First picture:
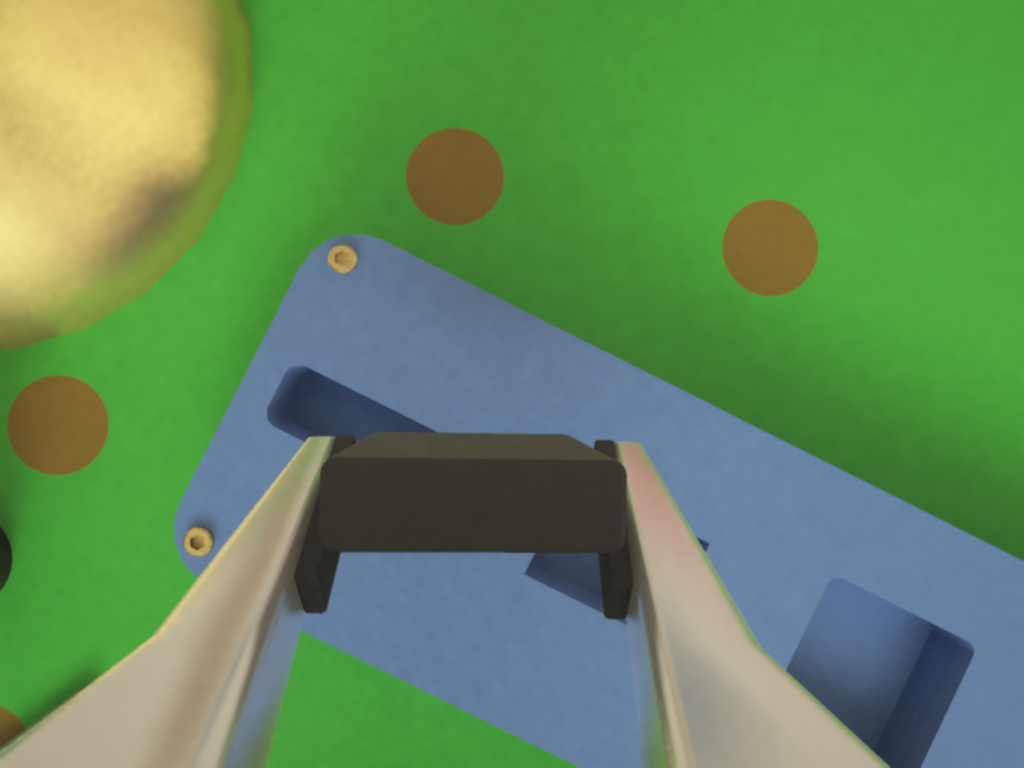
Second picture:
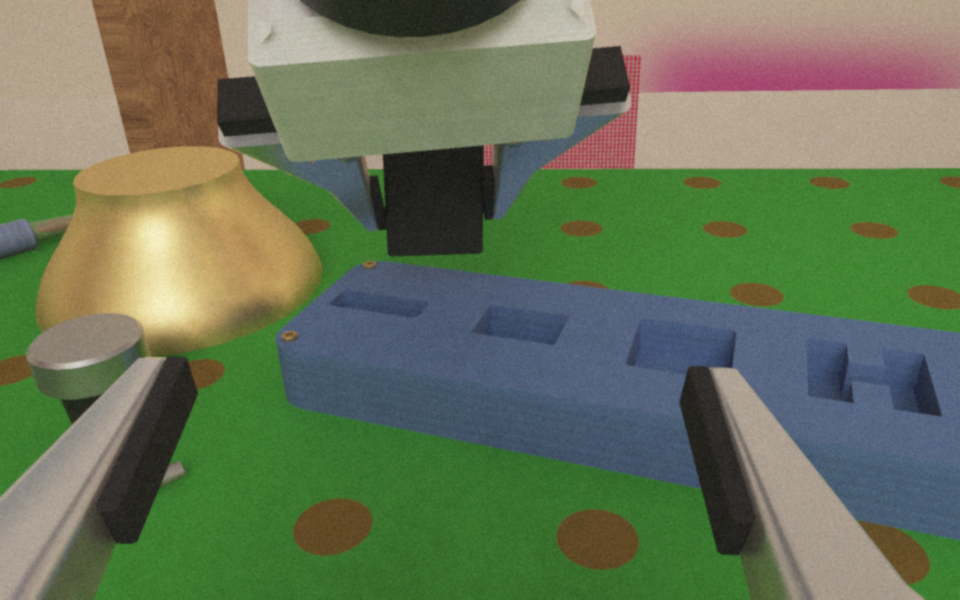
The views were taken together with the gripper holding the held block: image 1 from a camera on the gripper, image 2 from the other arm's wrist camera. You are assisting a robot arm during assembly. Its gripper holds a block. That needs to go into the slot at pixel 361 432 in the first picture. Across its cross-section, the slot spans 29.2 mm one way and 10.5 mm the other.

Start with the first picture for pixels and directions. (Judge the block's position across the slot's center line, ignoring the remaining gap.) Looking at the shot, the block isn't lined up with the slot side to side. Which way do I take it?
Left
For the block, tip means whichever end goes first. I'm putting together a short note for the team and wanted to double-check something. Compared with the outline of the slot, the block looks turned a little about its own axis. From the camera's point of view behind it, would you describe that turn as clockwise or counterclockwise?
Counterclockwise
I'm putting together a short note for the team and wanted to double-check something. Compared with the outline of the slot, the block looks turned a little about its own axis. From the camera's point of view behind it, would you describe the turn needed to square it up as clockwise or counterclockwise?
Clockwise
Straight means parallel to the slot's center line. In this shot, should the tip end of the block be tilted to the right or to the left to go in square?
It should be tilted to the right.
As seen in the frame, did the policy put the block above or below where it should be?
Below
